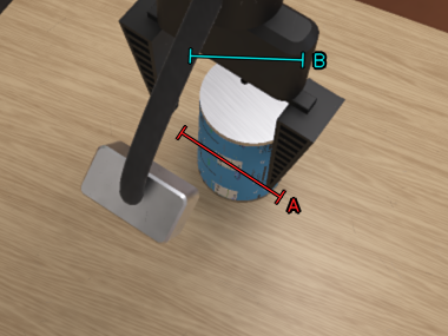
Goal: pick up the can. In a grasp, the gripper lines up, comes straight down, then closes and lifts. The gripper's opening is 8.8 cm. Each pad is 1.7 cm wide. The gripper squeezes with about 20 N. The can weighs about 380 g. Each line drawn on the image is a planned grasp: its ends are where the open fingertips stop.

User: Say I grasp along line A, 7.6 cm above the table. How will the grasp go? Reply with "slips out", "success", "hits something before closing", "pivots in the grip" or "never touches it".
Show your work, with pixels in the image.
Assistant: Open fingertips: (181, 132) and (280, 197)
Way in: clear.
The fingers overlap it by 3.4 cm from their tips.
They meet a corner or a slope.
That's too steep for friction to hold.
Answer: slips out
